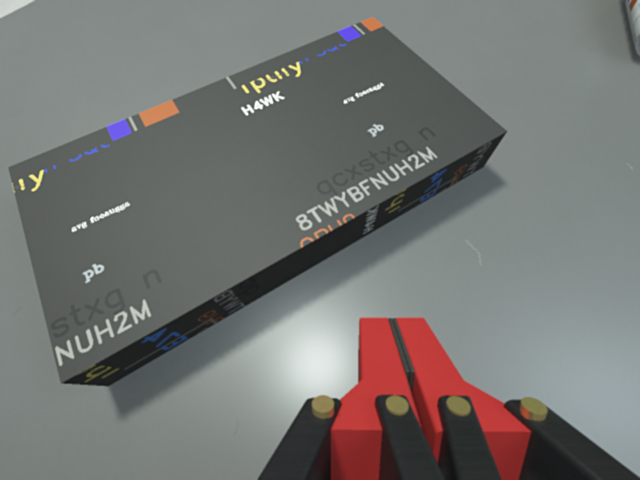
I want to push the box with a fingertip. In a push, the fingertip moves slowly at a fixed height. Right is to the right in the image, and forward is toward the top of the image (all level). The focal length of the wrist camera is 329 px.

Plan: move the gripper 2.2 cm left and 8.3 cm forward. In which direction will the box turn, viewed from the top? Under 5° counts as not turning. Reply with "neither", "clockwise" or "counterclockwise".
counterclockwise
